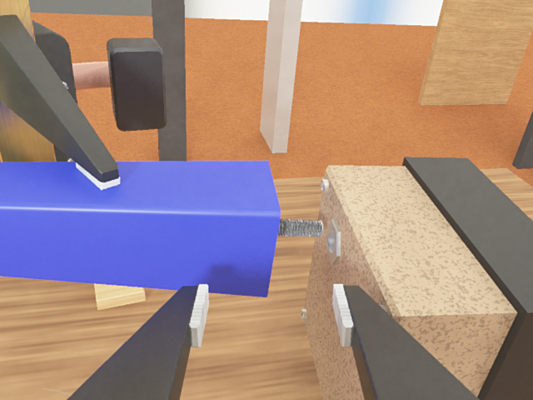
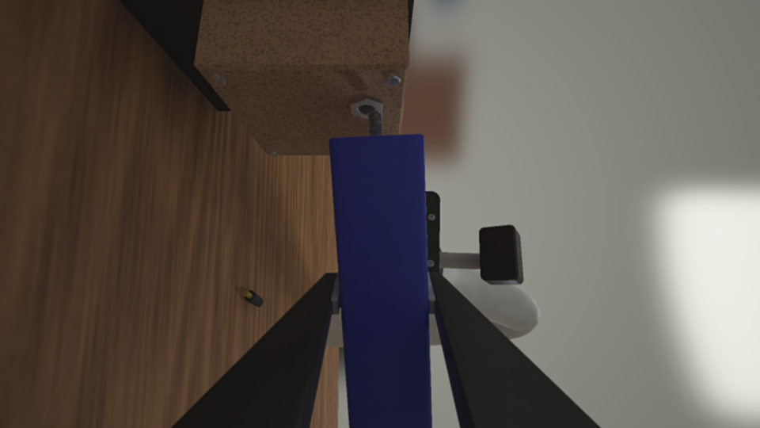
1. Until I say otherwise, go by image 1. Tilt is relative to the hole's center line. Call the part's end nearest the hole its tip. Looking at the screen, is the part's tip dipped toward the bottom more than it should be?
Yes
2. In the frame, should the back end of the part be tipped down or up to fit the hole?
down
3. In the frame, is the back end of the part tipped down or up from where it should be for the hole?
up
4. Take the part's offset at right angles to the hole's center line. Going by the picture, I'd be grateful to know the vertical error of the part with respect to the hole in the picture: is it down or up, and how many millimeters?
Up, 4 mm
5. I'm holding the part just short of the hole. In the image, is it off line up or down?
up
